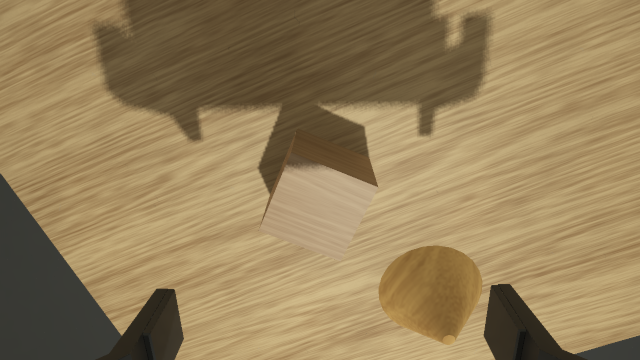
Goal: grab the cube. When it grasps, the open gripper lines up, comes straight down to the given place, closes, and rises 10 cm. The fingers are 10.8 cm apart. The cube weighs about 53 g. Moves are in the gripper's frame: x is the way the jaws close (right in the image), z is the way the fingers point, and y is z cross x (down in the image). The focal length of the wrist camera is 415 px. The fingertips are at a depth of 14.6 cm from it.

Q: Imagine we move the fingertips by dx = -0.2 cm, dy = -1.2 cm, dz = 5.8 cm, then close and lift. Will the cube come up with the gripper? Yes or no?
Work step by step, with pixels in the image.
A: Open fingertips: (211, 212) and (440, 208)
Their height above the table: 4.9 cm
Way in: clear.
Between the pads: nothing. They close 0.5 cm short of it.
Answer: No
